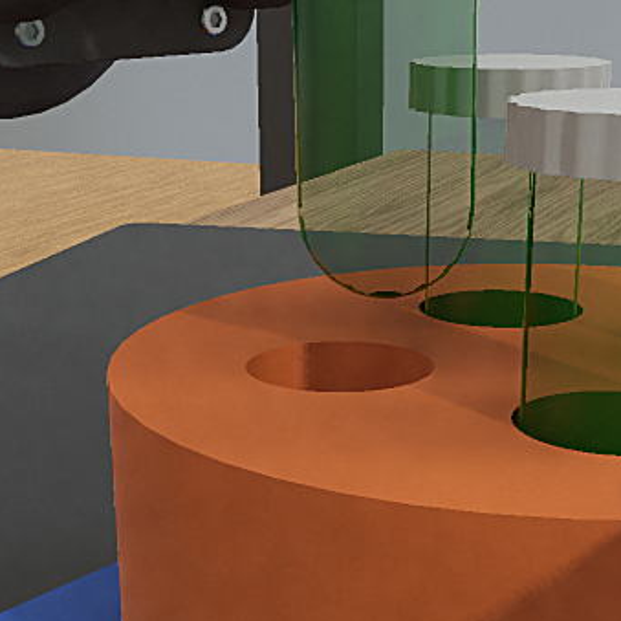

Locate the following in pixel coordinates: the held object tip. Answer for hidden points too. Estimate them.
[386, 294]
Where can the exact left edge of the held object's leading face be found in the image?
[369, 295]
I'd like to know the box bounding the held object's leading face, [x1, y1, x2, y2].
[369, 291, 403, 299]
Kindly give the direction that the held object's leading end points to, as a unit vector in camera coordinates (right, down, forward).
[0.02, 0.93, 0.37]
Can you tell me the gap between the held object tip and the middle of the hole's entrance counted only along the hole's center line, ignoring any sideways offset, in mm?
8.4
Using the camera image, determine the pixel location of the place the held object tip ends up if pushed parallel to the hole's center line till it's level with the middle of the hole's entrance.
[385, 354]
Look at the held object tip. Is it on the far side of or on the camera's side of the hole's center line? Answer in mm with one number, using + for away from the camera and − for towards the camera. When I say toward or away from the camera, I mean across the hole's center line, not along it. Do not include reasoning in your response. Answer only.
5.4
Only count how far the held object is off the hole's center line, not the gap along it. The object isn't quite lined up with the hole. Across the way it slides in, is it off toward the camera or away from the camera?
away
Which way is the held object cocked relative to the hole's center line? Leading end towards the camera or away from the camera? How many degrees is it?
1° away
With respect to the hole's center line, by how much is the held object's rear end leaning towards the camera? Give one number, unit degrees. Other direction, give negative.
1
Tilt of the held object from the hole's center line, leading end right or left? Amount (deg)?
1° right
